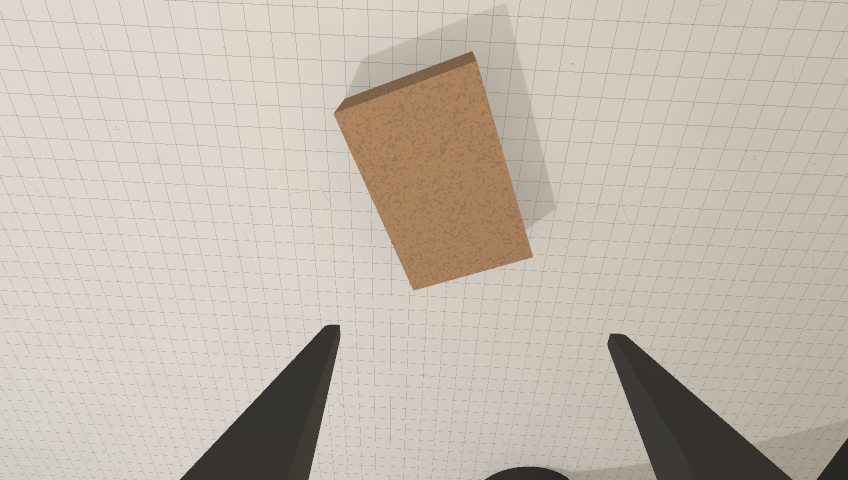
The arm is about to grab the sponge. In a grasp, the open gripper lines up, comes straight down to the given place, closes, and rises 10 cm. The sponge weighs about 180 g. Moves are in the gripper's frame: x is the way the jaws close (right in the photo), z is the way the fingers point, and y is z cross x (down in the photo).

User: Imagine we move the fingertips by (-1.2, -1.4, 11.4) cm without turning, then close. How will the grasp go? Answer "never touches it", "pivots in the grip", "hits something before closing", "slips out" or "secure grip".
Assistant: secure grip
